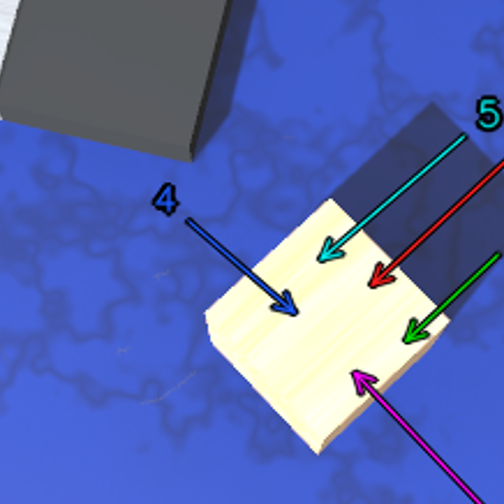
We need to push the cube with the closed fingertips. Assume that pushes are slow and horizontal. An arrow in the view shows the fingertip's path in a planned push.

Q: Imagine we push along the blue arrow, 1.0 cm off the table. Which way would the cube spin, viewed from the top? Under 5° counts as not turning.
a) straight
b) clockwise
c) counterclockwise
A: a
